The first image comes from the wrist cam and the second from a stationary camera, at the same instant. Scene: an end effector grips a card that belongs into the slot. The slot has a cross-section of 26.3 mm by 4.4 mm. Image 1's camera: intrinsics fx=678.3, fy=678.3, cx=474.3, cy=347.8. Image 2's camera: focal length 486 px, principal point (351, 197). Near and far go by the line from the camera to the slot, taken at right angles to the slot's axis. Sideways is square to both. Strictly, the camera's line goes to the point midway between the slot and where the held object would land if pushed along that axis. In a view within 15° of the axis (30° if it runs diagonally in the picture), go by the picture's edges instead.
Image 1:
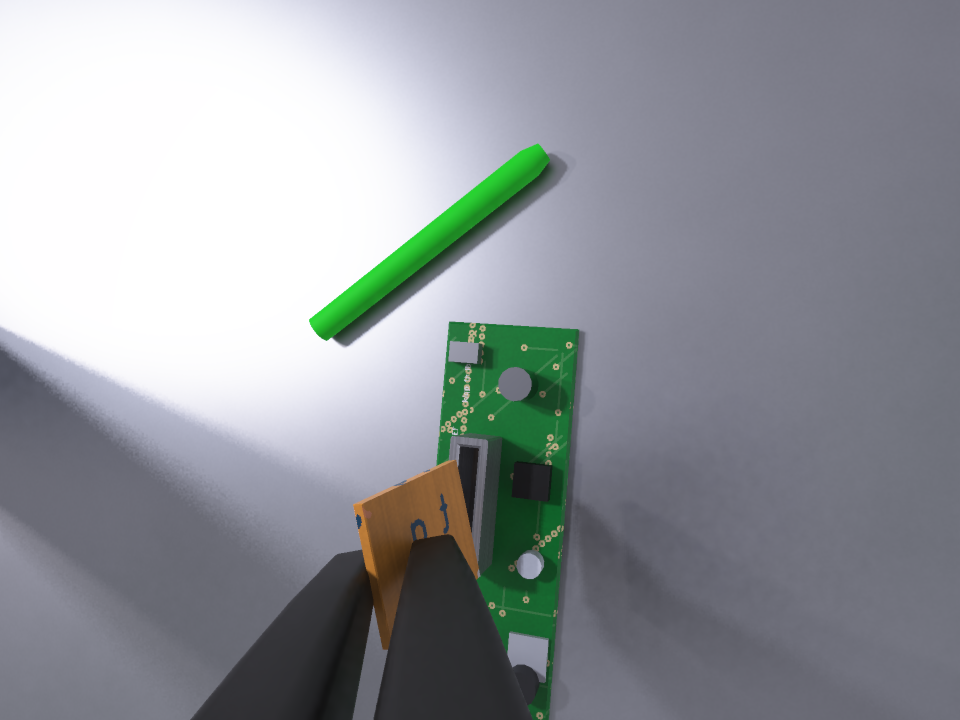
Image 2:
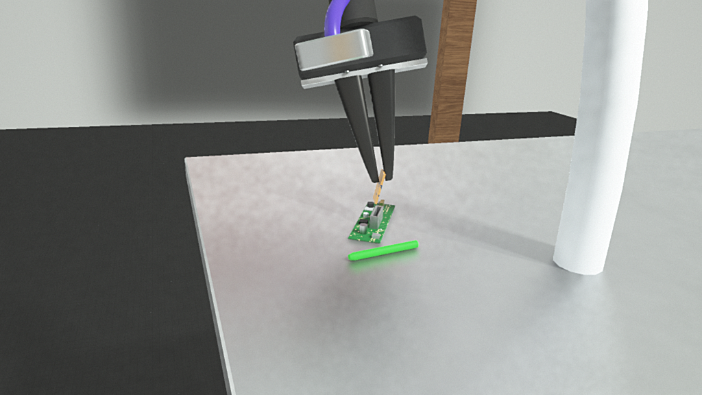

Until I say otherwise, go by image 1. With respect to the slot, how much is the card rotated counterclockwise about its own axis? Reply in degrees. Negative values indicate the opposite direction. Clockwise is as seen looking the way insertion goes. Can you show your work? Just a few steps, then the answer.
Across its leading end, its midline runs from (452, 460) to (476, 575)
Matched to the slot, that would run from (465, 460) to (462, 574)
So it's rolled about 15° counterclockwise
Answer: +15
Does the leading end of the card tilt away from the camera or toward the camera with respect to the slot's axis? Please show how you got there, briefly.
If it were straight, the card would be seen about 19° from end-on
It's seen about 33° from end-on
Its back end leans 33 - 19 = 14° away from the camera, so its leading end points toward the camera
Answer: Toward
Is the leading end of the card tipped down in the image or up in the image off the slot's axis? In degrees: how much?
Up, 1 deg
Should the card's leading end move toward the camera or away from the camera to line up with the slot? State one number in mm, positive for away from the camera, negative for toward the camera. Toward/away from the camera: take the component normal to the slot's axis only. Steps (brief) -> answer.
Image 1: leading end at (464, 517), slot at (463, 507)
Image 2: leading end at (374, 200), slot at (377, 210)
Let g be the gap along the axis, d the offset away from image 1's camera, and s the offset downward in image 1
s ≈ 2.0 mm
In image 1 it looks 0.9 mm out along the axis: 0.32 g + 0.95 d - 0.02 s = 0.9
In image 2 it looks 10.2 mm out along the axis: 0.92 g + 0.17 d + 0.35 s = 10.2
Solving: g = 10.8 mm, d = -2.7 mm
Answer: +2.7
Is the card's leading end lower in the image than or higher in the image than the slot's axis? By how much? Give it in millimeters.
Lower, 2.0 mm
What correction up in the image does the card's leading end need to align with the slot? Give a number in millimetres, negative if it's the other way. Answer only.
+2.0
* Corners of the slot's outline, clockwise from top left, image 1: (459, 446), (478, 448), (468, 569), (448, 566)
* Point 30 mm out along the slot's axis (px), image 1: (416, 533)
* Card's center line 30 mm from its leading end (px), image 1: (379, 572)
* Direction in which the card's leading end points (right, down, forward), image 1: [0.45, -0.08, 0.89]
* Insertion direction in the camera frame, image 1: [0.26, 0.07, 0.96]
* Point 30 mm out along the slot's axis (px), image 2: (379, 183)
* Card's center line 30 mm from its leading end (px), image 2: (382, 173)
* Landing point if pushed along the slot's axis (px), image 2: (374, 210)
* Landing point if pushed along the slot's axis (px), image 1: (478, 509)
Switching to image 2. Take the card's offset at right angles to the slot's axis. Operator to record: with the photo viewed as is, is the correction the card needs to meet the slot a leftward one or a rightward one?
Rightward
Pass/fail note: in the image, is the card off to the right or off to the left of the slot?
Off to the left
